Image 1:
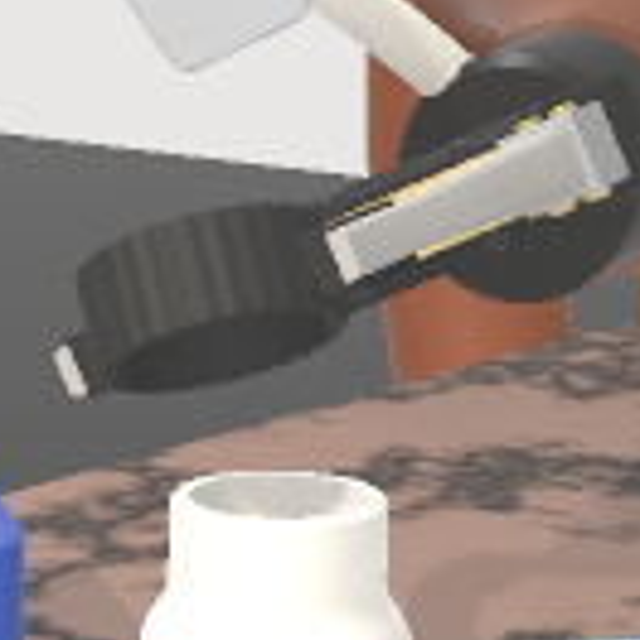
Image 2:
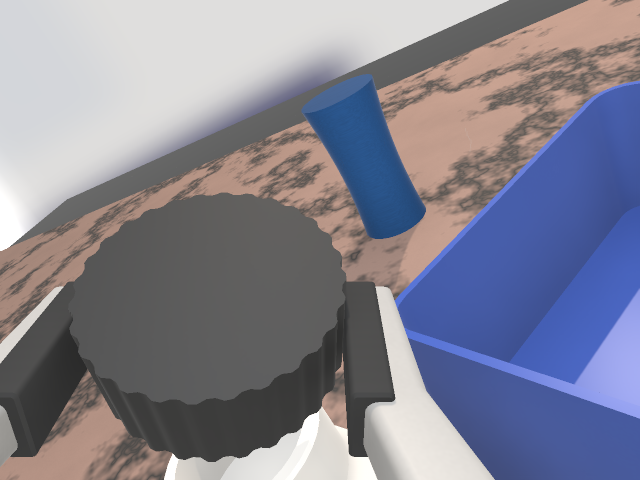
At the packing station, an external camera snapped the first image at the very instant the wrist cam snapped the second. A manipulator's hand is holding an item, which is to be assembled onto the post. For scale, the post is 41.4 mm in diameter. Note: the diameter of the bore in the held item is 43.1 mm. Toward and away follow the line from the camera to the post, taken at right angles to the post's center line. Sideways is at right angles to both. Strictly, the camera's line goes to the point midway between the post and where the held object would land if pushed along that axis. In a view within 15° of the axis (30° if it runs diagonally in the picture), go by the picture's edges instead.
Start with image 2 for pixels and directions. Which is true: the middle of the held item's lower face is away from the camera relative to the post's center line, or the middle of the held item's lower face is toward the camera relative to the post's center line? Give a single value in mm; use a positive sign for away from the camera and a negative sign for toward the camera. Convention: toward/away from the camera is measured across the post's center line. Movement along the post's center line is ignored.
-7.3
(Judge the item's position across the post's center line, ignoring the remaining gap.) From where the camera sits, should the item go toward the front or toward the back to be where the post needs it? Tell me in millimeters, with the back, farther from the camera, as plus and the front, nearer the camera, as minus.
+7.3 mm
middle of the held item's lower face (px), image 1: (223, 350)
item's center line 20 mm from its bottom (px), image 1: (198, 253)
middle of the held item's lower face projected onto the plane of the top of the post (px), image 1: (221, 487)
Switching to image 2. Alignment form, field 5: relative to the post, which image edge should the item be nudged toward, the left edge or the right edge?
Left edge
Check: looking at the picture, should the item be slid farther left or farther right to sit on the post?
Farther left
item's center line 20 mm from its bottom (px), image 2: (211, 280)
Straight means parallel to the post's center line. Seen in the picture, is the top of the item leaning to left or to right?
right
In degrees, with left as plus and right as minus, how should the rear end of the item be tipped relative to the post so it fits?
+12°
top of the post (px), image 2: (238, 442)
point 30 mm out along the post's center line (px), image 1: (281, 341)
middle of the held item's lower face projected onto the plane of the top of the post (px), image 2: (285, 428)
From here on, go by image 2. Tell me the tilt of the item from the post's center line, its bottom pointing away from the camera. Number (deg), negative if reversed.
29
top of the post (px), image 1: (278, 496)
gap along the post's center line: 26.8 mm
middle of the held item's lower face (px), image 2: (225, 344)
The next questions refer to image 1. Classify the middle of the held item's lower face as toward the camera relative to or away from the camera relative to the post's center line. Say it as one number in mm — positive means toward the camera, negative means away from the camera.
-6.2
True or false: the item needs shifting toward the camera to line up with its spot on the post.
True
